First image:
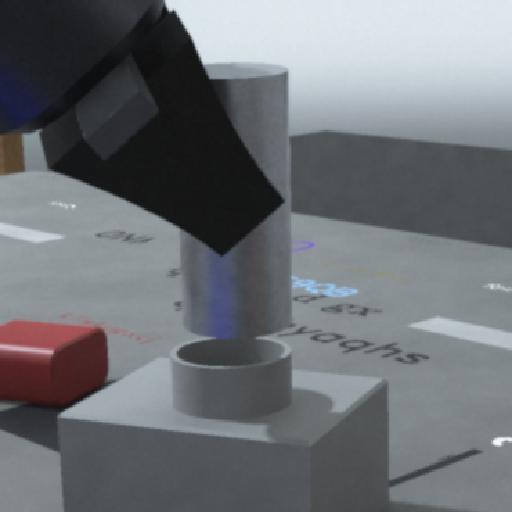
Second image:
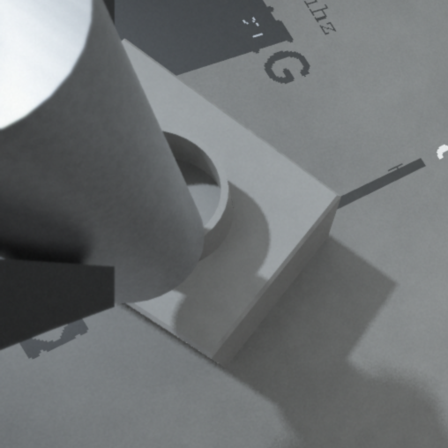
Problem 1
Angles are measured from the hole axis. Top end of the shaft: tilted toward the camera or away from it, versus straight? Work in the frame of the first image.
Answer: Toward
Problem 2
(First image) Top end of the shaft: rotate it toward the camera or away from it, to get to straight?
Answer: Away
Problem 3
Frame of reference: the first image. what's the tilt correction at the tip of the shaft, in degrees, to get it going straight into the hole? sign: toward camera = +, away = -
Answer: +3°
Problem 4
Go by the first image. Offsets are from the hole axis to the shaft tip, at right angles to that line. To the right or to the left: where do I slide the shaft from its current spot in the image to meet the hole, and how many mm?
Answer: To the left, 1.8 mm
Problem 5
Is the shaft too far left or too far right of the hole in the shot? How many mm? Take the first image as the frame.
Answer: Right, 1.8 mm
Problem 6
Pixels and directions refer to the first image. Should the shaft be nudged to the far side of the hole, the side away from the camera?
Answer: Yes
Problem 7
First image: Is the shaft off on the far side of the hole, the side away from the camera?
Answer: No
